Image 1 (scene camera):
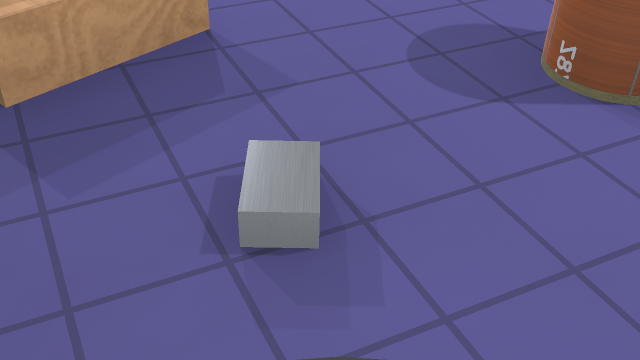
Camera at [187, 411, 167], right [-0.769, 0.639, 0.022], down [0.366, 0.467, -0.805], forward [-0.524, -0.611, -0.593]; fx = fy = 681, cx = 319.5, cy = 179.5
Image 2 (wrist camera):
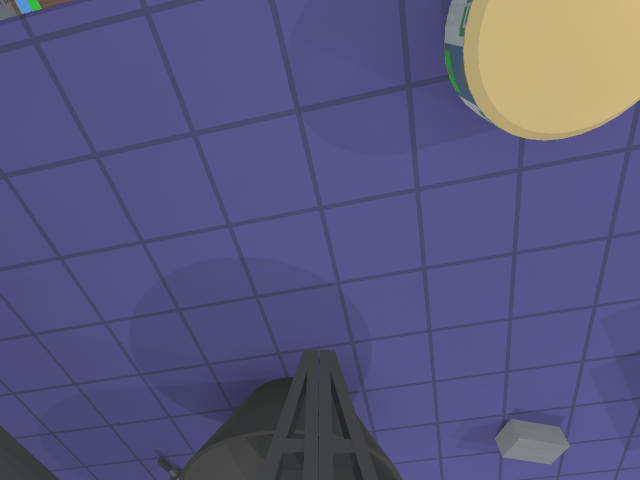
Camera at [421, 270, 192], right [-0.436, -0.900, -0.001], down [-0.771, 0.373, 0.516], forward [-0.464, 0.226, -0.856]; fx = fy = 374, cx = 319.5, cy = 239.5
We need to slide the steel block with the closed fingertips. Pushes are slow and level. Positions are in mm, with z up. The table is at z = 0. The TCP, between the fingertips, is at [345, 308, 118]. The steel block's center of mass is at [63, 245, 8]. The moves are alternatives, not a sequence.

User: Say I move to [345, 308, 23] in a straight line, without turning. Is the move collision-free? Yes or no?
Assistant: Yes

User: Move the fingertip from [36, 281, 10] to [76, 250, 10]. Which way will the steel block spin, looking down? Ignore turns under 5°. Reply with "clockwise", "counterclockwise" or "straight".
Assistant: clockwise

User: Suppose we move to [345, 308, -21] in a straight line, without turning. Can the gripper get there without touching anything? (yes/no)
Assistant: no

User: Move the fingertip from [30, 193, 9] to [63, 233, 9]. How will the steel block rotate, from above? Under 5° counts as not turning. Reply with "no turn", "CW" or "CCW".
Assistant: CCW

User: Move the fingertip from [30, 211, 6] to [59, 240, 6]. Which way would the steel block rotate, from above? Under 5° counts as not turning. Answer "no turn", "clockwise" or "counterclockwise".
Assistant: no turn

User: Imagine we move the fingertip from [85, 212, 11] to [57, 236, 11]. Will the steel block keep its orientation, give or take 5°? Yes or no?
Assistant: No

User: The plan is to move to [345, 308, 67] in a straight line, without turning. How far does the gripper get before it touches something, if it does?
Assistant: All the way

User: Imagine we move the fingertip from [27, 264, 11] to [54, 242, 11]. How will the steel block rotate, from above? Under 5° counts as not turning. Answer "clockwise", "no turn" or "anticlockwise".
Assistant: anticlockwise

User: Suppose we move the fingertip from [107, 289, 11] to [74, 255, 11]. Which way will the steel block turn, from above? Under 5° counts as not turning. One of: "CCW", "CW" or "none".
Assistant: none

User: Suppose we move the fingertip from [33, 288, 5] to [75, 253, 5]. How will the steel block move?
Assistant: It slides, and turns clockwise by about 35° (seen from above).
